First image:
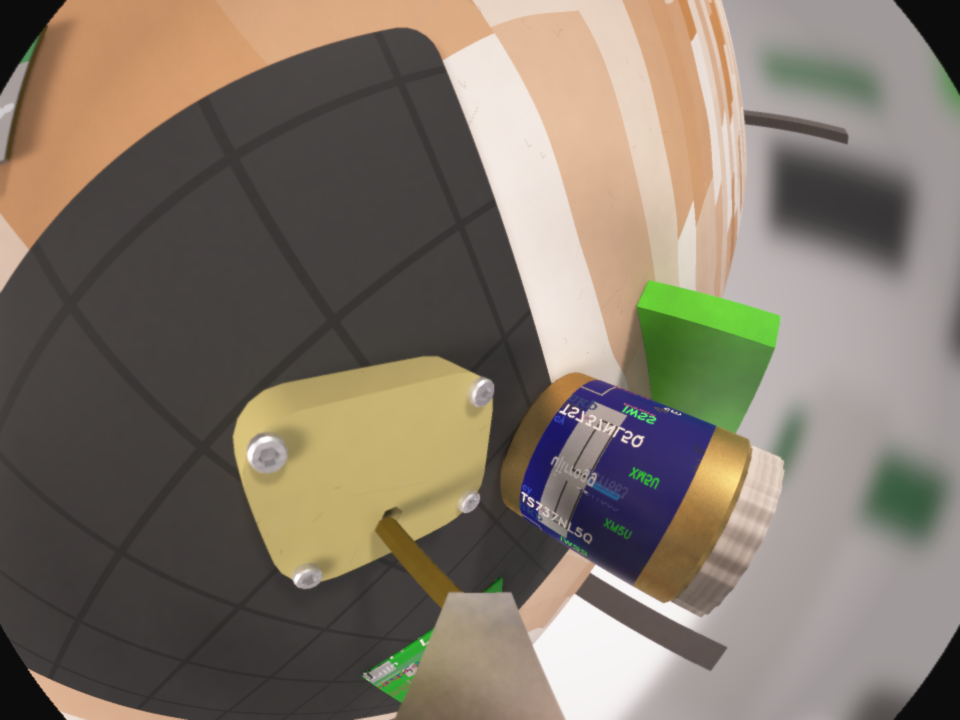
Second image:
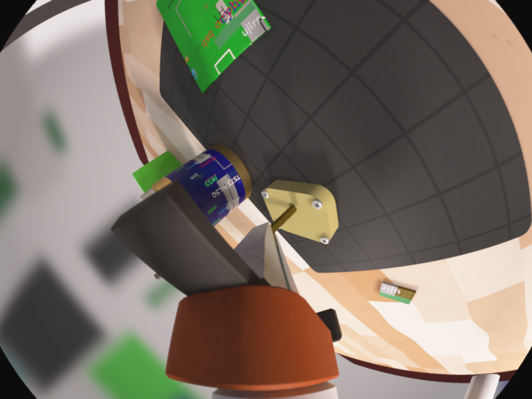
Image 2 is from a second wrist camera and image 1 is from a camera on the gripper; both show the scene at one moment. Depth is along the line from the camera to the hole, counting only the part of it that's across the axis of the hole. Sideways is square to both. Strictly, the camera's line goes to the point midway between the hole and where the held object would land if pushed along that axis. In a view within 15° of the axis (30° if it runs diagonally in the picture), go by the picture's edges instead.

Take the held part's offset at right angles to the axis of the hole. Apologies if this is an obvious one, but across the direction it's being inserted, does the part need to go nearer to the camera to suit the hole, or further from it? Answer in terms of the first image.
further
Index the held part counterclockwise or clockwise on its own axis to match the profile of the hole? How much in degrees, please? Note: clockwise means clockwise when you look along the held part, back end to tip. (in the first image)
2.2 degrees clockwise
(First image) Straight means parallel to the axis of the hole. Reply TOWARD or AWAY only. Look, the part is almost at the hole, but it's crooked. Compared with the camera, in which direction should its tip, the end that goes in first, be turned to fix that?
AWAY
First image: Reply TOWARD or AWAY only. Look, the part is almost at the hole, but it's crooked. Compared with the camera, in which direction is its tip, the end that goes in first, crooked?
TOWARD
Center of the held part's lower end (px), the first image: (384, 524)
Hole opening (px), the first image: (391, 516)
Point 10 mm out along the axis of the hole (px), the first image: (417, 545)
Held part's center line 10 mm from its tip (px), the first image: (411, 556)
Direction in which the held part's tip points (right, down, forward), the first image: [-0.68, -0.35, 0.64]
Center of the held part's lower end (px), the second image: (294, 208)
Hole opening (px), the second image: (292, 205)
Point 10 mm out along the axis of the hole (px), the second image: (283, 214)
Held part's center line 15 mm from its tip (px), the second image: (280, 221)
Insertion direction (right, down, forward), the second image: [0.64, -0.58, 0.51]
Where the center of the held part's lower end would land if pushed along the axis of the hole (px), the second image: (295, 206)
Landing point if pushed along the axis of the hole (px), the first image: (381, 520)
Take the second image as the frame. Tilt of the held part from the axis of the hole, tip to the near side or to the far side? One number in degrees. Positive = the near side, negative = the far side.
-2.2
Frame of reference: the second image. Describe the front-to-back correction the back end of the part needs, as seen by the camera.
Leaning away from the camera
